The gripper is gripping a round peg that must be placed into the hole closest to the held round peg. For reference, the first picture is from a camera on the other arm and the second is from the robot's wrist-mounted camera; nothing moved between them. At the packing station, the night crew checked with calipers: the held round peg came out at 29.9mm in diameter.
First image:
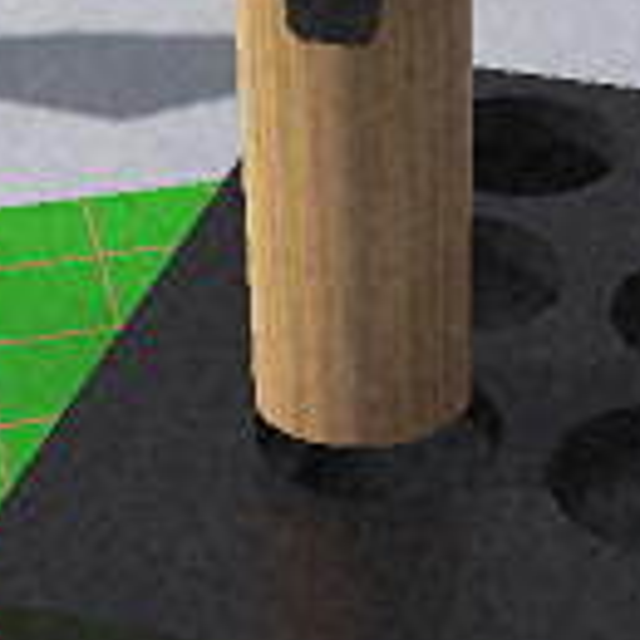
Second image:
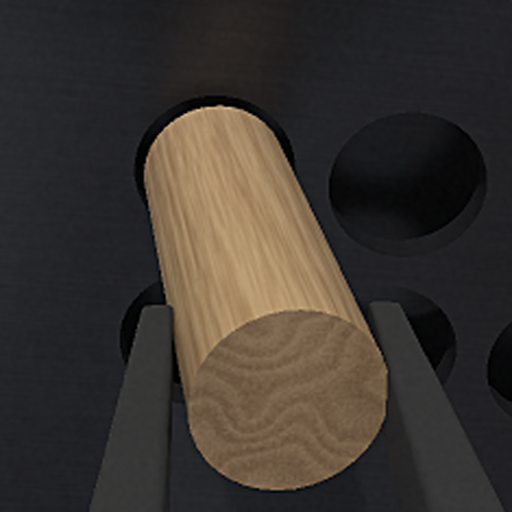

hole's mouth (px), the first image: (378, 426)
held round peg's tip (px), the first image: (362, 394)
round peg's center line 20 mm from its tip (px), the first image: (360, 262)
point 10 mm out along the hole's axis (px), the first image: (377, 367)
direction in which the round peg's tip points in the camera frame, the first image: [0.01, 0.83, 0.56]
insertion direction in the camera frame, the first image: [0.00, 0.75, 0.66]
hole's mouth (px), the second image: (215, 170)
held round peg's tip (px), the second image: (214, 172)
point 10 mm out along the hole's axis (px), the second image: (215, 191)
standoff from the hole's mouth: 5.3 mm
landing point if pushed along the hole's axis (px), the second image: (214, 161)
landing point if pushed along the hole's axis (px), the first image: (363, 425)
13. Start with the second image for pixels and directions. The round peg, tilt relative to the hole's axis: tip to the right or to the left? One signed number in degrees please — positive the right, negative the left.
-7
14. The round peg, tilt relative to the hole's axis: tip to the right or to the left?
left
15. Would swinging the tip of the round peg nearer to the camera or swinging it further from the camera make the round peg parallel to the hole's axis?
nearer
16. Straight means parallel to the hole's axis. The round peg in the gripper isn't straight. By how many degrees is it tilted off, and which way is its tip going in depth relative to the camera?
2°, tip away from the camera
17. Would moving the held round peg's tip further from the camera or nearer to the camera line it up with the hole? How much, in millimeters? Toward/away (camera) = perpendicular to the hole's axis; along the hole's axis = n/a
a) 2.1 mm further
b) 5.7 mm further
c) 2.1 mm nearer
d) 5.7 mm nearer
a
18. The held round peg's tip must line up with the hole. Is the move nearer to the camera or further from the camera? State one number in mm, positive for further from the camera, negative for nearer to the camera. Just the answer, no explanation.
2.1
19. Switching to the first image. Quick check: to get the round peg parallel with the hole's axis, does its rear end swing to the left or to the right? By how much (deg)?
1 degree right
